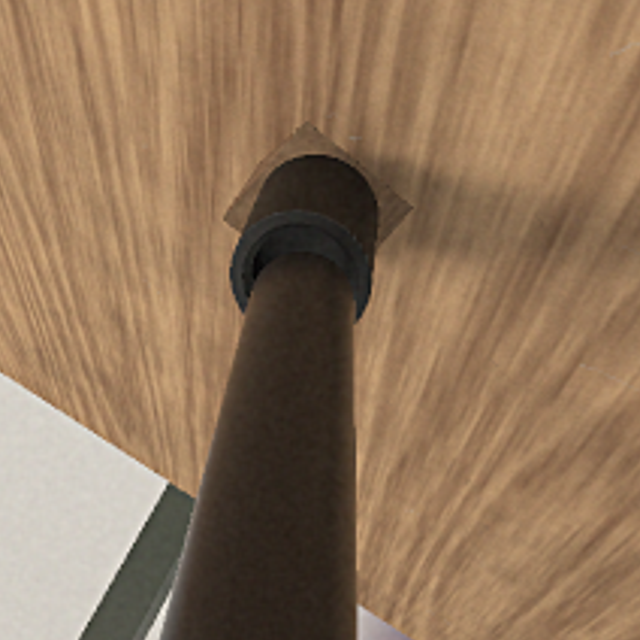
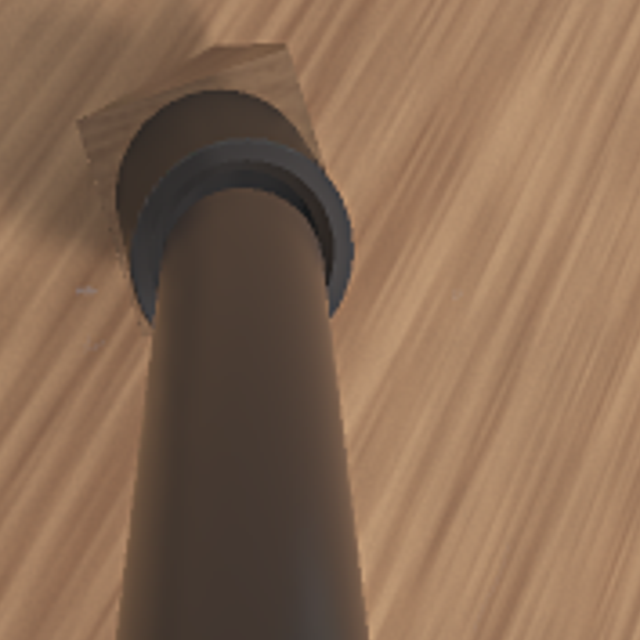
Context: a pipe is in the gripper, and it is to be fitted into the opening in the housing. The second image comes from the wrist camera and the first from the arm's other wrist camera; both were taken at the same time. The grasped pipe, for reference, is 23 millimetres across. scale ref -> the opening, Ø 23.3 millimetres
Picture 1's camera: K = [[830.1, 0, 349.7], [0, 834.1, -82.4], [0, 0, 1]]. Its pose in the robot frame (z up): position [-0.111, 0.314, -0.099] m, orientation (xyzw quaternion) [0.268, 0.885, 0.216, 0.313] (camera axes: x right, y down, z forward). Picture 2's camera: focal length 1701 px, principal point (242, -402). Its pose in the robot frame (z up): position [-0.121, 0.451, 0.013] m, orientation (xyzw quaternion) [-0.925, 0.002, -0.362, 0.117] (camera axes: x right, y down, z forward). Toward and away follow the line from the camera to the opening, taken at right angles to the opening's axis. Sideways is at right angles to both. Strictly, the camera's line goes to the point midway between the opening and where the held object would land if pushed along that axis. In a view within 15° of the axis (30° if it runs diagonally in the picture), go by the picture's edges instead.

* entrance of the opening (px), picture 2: (242, 254)

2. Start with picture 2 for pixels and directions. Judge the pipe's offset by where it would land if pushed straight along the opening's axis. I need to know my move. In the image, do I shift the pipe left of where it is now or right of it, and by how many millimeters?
Right of it, 0.9 mm

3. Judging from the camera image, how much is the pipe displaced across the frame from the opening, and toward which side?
0.9 mm toward the left
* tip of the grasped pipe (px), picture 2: (242, 269)
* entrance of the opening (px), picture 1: (300, 279)
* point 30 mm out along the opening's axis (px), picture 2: (274, 330)

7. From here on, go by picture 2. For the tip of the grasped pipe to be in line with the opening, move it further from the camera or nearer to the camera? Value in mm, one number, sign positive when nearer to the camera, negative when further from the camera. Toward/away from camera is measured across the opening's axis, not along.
-1.5
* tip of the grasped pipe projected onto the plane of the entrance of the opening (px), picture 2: (233, 247)
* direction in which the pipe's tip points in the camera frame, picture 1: [0.00, 0.00, 1.00]
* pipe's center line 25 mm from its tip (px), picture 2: (242, 347)

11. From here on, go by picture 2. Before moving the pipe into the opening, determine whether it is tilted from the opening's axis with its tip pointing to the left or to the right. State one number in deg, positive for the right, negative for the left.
9
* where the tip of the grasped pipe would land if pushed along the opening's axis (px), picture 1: (307, 279)
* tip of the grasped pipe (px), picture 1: (301, 303)
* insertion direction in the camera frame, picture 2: [-0.14, 0.06, 0.99]
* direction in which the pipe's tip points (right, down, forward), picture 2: [0.00, 0.00, 1.00]
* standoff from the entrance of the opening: 9.4 mm

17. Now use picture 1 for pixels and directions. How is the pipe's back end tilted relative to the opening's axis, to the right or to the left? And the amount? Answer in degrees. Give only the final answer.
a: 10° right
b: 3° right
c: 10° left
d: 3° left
b

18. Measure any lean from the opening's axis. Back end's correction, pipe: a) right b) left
b
